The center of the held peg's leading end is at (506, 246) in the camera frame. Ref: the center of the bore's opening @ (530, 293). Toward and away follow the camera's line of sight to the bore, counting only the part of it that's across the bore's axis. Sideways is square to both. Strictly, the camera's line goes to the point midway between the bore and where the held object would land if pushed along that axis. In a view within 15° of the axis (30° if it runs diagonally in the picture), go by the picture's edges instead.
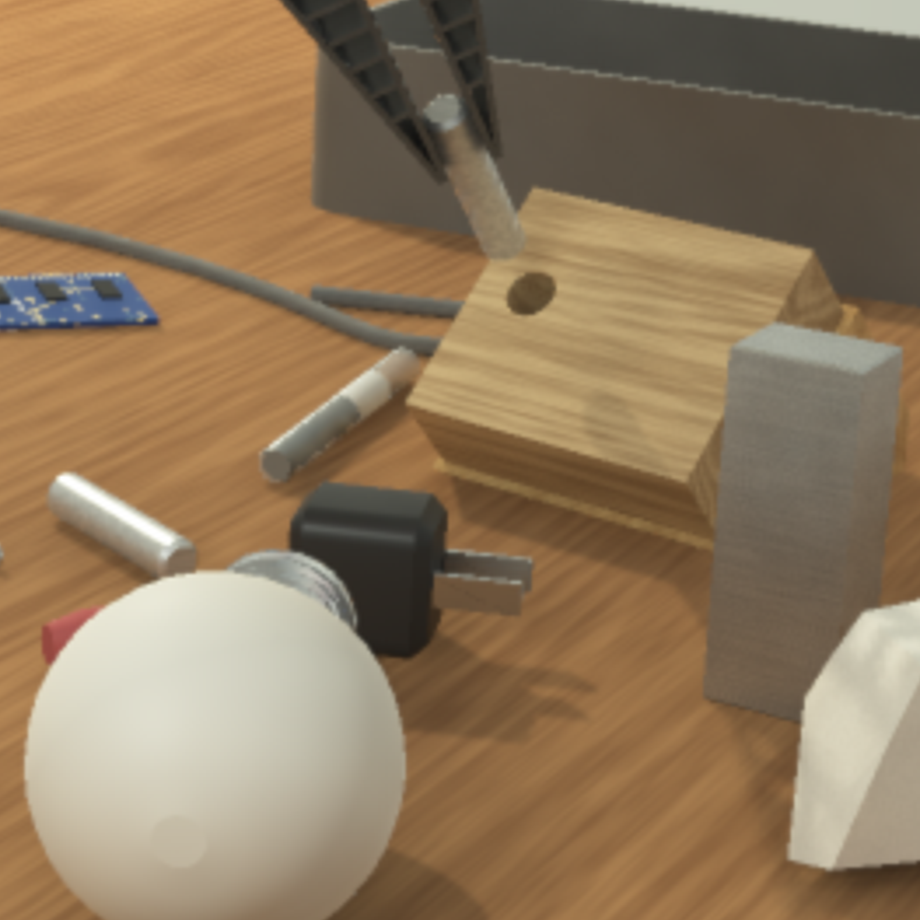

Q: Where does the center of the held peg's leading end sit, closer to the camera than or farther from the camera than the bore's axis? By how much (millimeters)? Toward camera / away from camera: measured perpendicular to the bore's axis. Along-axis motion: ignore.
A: farther, 5 mm
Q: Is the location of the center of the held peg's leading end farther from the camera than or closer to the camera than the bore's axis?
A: farther
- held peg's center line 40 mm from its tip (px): (451, 126)
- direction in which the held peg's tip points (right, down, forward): [0.31, 0.59, 0.75]
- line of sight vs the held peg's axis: 42°
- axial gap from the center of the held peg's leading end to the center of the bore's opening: 11 mm
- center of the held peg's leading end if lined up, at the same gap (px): (511, 263)
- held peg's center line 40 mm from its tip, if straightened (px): (435, 130)
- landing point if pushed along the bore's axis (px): (524, 277)
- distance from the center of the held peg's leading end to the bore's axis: 5 mm
